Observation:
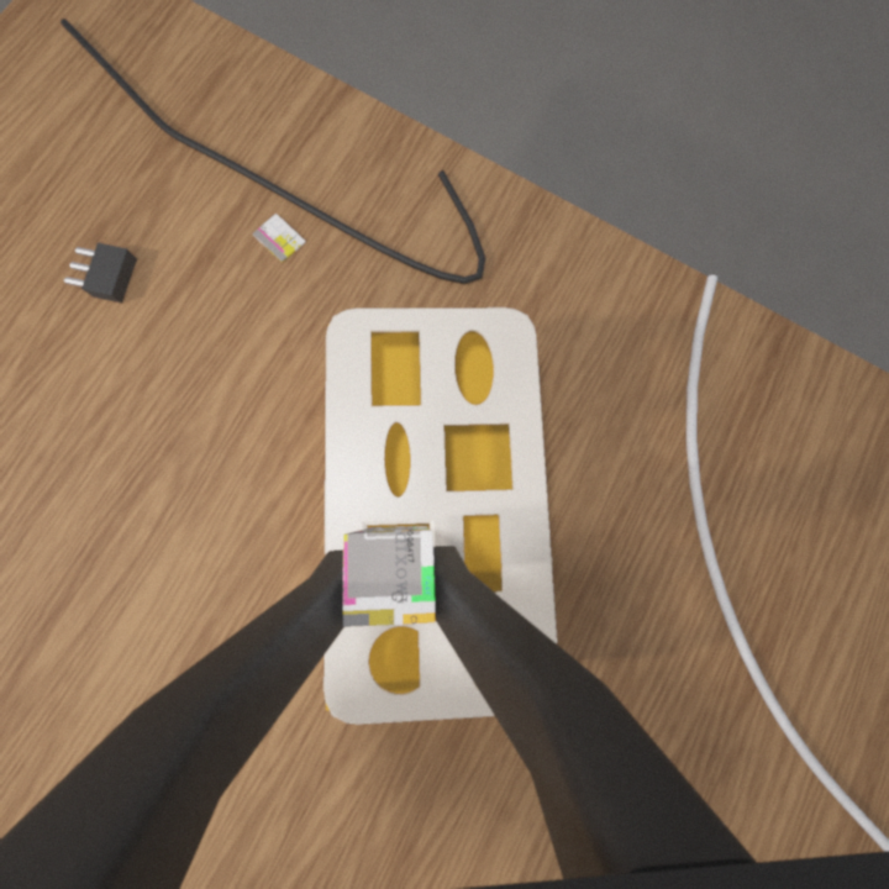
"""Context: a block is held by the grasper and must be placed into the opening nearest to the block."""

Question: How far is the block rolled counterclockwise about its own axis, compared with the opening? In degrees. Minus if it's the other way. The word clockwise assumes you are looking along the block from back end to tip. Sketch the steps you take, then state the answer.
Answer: Across its tip, its midline runs from (369, 555) to (425, 553)
Matched to the opening, that would run from (369, 555) to (425, 553)
So it's rolled about 0°
Answer: 0
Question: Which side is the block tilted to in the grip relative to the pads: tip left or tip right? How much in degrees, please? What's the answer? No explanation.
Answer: 0 degrees
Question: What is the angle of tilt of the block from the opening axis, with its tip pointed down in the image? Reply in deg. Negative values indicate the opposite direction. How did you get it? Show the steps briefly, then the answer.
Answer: Tip at (397, 554)
50 mm back along its center line: (393, 566)
If it were straight, that would be at (393, 566)
The difference has a component of 0.0 px down in the image
At about 2.9 px/mm, that's 0.0 / 2.9 = 0.0 mm
Its back end leans asin(0.0 / 50) = 0° that way
Answer: 0
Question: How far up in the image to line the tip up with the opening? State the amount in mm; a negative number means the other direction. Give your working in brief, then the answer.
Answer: Tip at (397, 554), opening at (399, 556)
Gap along the axis ≈ 21.0 mm
Pushed straight in, it lands at (398, 551)
Its miss has a component of 5.0 px up in the image
Scale that way ≈ 2.02 px/mm
Offset = 5.0 / 2.02 = 2.5 mm
Answer: -2.5
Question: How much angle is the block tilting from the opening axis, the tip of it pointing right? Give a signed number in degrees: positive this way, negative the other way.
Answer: 0
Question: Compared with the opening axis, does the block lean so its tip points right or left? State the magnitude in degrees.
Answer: 0 degrees
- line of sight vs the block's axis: 5 degrees
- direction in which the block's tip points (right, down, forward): [-0.06, 0.16, 0.99]
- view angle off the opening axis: 5 degrees
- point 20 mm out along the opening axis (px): (397, 559)
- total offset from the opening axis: 2.5 mm
